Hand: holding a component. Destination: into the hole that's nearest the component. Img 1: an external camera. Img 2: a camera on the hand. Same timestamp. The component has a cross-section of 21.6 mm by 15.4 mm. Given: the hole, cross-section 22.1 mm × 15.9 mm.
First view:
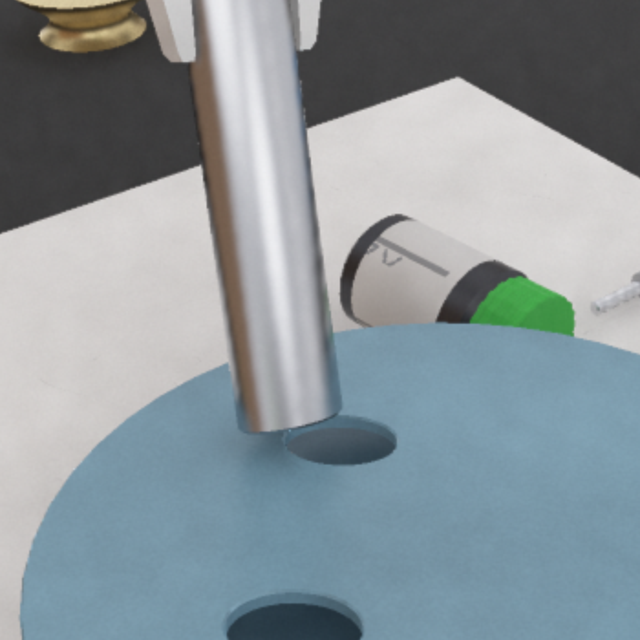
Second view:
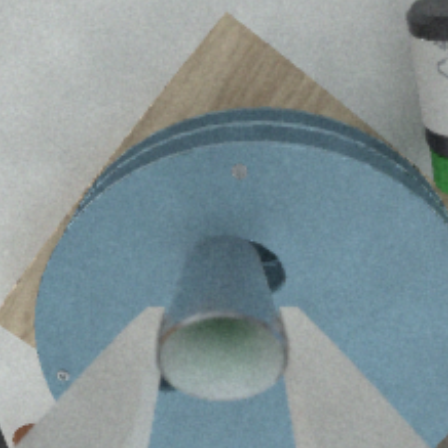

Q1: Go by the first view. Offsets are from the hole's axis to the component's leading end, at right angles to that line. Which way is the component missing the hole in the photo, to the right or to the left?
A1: It's missing it to the left.
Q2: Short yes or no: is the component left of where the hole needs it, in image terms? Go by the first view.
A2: Yes
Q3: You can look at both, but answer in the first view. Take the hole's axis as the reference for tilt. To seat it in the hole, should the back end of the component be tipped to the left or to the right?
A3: right
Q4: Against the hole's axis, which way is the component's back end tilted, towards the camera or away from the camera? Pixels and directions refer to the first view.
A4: Away
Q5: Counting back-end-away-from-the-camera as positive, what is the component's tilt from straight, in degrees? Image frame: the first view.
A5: 19 degrees
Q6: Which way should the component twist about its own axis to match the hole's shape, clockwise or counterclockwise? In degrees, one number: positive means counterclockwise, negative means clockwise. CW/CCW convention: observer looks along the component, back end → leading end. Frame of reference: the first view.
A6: -39
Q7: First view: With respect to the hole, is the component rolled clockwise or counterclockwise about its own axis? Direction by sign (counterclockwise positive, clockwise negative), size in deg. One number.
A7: +39
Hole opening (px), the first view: [340, 439]
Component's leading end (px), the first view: [291, 420]
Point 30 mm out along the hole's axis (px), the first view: [337, 305]
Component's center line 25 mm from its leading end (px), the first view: [274, 294]
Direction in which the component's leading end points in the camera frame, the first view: [0.12, 0.99, 0.10]
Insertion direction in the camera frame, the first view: [0.01, 0.91, 0.42]
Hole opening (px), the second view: [251, 268]
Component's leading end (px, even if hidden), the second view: [222, 260]
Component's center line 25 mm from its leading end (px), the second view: [222, 277]
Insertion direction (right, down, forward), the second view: [0.08, -0.50, 0.86]
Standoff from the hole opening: 5 mm
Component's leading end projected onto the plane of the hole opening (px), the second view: [223, 253]
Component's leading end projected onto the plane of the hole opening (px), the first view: [292, 440]
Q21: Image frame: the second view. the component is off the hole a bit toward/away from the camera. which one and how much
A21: toward, 4 mm
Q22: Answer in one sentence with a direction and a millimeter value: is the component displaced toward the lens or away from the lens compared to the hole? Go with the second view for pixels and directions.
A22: It is displaced 4 mm toward the lens.
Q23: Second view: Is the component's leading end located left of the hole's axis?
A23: Yes
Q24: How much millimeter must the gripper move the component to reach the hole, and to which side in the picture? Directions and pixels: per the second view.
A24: 9 mm to the right
